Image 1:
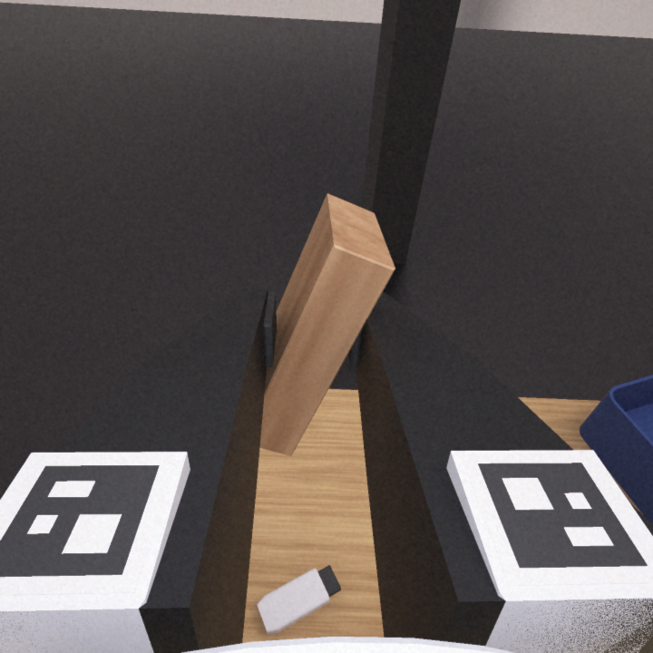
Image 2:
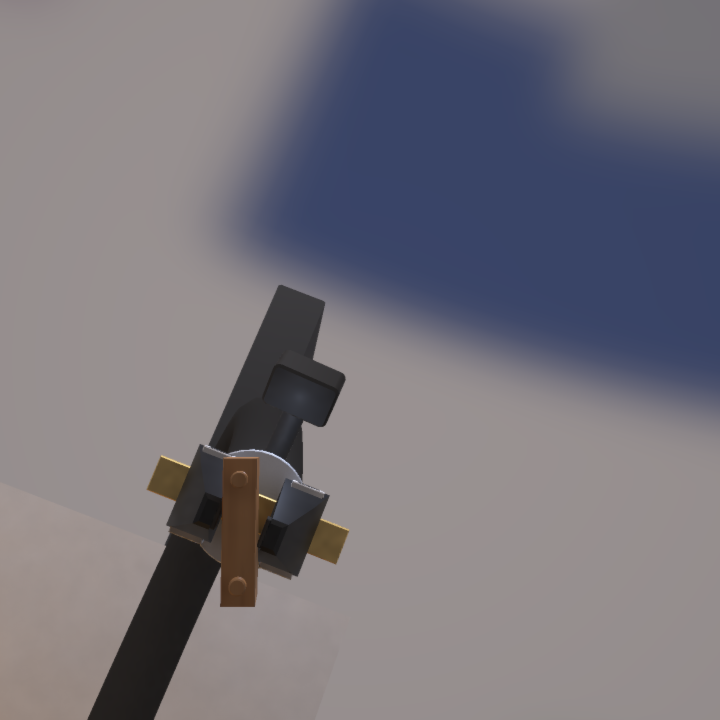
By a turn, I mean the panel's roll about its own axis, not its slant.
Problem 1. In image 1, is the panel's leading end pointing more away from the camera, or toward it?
away
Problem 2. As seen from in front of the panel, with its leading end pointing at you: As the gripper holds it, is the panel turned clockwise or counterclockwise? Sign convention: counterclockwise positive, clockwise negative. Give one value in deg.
21
